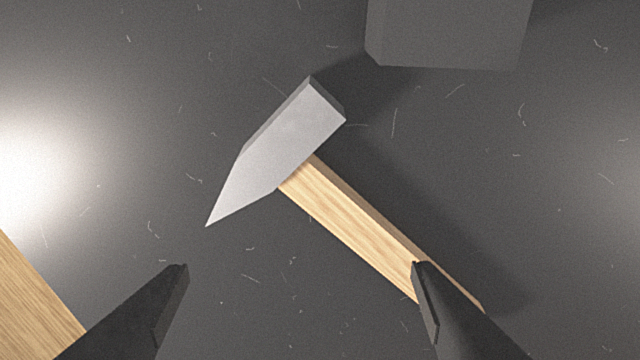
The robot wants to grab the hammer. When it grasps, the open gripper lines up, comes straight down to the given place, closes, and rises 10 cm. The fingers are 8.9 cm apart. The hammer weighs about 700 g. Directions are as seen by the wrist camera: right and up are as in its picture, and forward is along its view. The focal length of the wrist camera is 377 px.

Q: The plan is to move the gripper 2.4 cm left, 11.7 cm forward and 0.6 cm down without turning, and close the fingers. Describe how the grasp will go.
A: A finger hits the hammer on the way in.
